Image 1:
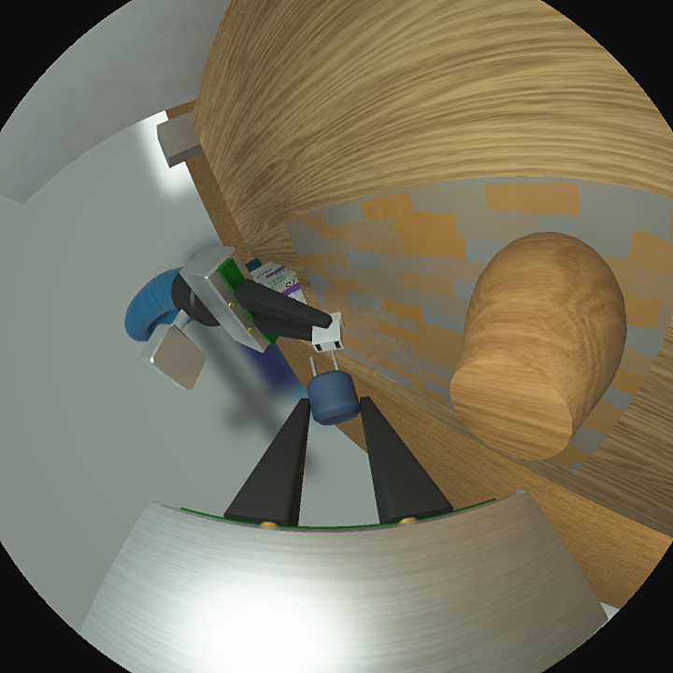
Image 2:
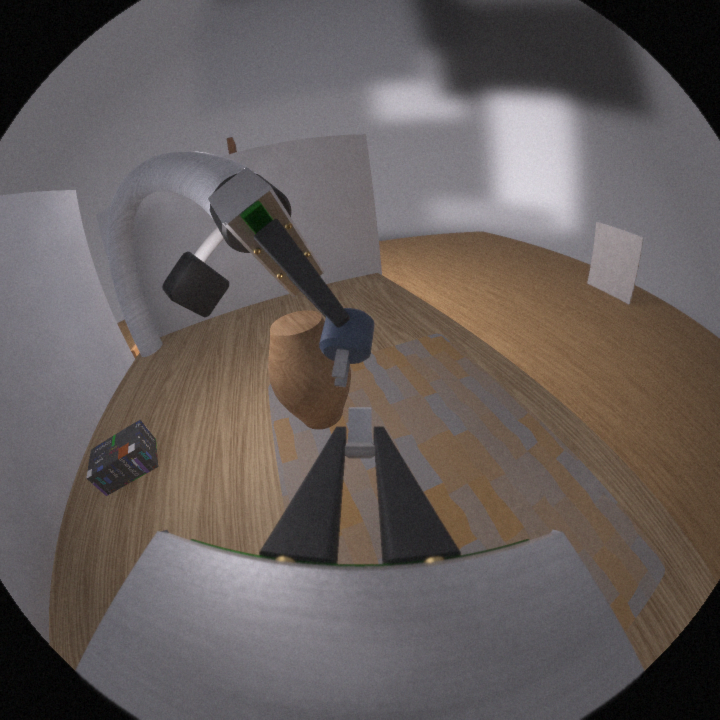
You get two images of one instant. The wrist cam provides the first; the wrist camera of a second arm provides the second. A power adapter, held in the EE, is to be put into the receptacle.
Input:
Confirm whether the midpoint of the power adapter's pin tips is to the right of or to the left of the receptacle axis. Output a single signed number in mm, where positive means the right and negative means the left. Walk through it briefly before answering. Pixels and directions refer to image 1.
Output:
Tip at (322, 355), receptacle at (328, 346)
Gap along the axis ≈ 13.4 mm
Pushed straight in, it lands at (322, 337)
Its miss has a component of 5.6 px to the left
Scale that way ≈ 1.57 px/mm
Offset = 5.6 / 1.57 = 3.6 mm
Final answer: -3.6
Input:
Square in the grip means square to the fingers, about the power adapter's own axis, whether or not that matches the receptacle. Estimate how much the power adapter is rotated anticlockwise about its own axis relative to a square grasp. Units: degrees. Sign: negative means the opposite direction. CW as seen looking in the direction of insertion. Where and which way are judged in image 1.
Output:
10
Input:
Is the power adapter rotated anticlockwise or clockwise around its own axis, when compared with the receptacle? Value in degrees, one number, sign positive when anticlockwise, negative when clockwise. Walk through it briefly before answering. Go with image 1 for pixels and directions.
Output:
Across its tip, its midline runs from (310, 358) to (333, 351)
Matched to the receptacle, that would run from (311, 359) to (333, 351)
So it's rolled about 1° clockwise
Final answer: -1
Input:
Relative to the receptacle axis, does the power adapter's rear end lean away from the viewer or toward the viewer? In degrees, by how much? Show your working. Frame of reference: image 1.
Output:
Tip at (322, 355)
30 mm back along its center line: (334, 403)
If it were straight, that would be at (322, 403)
The difference has a component of 1.7 px away from the viewer
At about 0.67 px/mm, that's 1.7 / 0.67 = 2.5 mm
Its rear end leans asin(2.5 / 30) = 5° that way, so its tip points toward the viewer
Final answer: 5° away
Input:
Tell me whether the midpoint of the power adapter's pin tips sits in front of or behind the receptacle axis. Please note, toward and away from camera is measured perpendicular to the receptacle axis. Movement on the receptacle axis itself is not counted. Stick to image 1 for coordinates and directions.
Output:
in front
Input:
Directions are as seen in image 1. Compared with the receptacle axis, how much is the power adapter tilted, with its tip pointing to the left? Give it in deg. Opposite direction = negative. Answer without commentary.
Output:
13
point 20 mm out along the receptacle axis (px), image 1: (328, 373)
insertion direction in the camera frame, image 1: [-0.03, -0.80, 0.60]
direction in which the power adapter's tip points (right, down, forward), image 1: [-0.25, -0.83, 0.50]
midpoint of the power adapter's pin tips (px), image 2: (339, 382)
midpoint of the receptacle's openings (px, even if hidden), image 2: (360, 408)
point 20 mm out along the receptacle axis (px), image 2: (360, 369)
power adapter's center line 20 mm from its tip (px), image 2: (345, 347)
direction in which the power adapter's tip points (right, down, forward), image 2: [-0.14, 0.89, -0.43]
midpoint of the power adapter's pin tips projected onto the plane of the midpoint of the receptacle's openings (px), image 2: (338, 408)
